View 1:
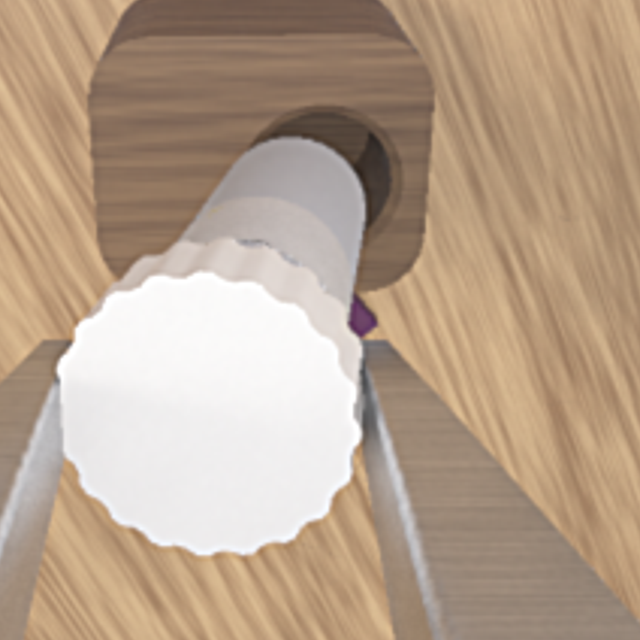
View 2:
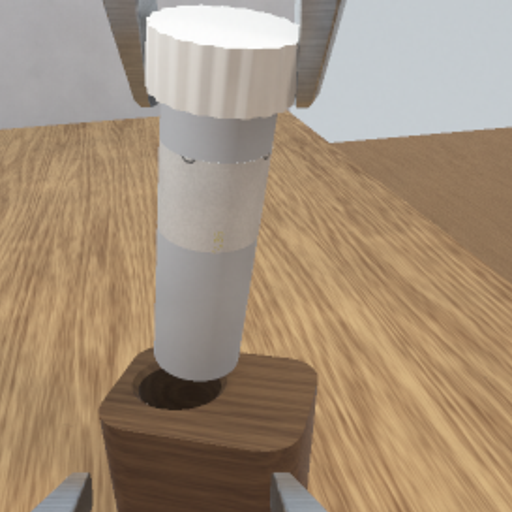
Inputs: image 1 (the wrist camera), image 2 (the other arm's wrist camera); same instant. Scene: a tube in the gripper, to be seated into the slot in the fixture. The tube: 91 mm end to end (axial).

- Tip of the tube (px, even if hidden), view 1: [292, 209]
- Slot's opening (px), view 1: [321, 185]
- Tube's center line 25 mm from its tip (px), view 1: [275, 248]
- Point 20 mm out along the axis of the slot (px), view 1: [329, 222]
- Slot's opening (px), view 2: [179, 382]
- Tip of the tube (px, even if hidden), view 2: [196, 355]
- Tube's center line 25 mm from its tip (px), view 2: [202, 289]
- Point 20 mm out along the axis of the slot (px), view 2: [175, 329]
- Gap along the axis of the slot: 1.1 cm
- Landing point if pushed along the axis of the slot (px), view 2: [197, 383]
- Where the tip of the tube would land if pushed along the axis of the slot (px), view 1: [289, 189]
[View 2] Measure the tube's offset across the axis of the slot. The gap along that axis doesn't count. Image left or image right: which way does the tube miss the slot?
Image right
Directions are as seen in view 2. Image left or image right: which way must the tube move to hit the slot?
Image left
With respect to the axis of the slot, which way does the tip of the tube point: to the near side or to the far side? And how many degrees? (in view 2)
9° to the far side
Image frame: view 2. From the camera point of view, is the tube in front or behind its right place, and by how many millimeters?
In front, 1 mm
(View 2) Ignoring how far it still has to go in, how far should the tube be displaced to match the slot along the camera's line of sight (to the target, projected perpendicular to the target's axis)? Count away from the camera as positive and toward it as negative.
+1 mm
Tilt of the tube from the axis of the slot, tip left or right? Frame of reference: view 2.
Left
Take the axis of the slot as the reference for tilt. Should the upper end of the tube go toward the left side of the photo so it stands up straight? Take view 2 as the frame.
Yes
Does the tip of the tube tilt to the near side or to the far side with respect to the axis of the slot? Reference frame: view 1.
Far side
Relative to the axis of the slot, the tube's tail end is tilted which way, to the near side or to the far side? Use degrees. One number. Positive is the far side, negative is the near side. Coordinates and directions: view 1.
-7
